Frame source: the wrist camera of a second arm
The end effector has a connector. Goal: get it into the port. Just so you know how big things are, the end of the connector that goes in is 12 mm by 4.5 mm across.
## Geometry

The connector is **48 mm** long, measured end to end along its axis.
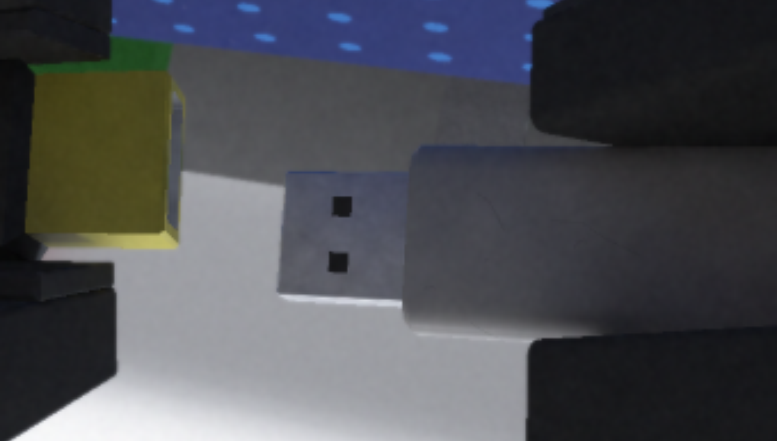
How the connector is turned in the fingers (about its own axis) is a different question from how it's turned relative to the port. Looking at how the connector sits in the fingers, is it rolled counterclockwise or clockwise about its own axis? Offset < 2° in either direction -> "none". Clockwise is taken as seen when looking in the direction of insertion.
none
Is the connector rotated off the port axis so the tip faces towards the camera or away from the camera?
away
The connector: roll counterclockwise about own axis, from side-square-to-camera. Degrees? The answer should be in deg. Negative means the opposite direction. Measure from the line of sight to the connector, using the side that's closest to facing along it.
-9
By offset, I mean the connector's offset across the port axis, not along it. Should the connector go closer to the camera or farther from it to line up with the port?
Closer
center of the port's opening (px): (175, 161)
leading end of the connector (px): (286, 236)
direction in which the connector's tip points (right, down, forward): [-0.91, -0.02, 0.42]
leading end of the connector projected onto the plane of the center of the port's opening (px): (188, 235)
